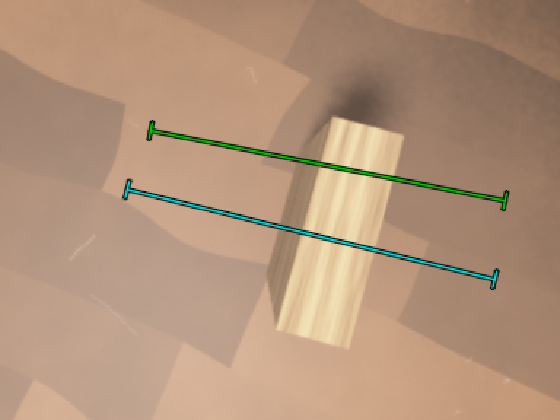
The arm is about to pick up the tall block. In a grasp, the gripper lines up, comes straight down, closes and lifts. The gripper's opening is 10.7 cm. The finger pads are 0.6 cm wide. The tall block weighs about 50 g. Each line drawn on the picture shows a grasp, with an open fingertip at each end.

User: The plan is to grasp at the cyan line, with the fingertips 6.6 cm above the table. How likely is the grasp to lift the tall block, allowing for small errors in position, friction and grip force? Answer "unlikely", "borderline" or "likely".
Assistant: likely
